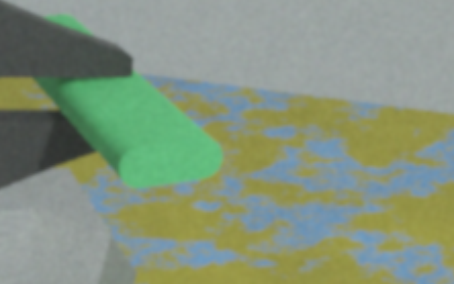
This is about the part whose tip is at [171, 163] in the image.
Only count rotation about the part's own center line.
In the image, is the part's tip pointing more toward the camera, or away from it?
Toward
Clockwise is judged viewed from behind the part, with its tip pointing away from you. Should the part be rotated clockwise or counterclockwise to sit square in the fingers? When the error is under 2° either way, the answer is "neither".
Counterclockwise
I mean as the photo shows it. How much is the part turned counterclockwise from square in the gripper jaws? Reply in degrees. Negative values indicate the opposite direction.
7
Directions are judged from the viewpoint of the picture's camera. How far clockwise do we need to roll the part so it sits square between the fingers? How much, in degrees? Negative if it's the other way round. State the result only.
7
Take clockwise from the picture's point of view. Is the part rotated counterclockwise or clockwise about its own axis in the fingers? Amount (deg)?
7° counterclockwise
